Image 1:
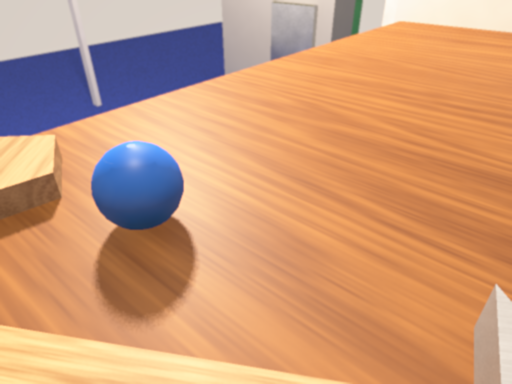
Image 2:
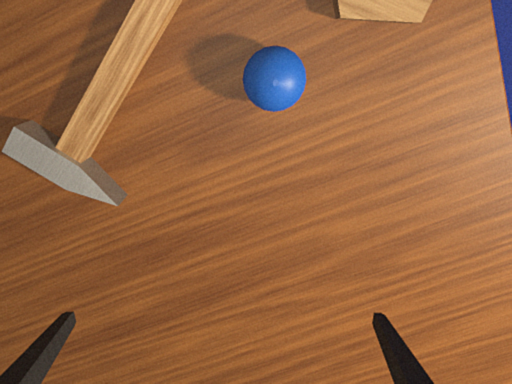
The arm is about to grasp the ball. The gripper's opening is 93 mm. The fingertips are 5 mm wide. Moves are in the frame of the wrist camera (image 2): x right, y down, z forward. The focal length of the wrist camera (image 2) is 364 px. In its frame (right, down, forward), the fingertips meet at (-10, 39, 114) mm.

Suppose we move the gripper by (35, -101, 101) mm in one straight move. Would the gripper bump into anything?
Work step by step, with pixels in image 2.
Path of the gripper's tip: (223, 317) to (297, 86)
Height above the table: 184 mm to 51 mm
Nothing is in the way.
Answer: No.

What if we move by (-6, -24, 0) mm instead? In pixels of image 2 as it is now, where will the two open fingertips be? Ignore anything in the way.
(55, 238) and (352, 239)

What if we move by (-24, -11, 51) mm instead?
(76, 253) and (282, 254)
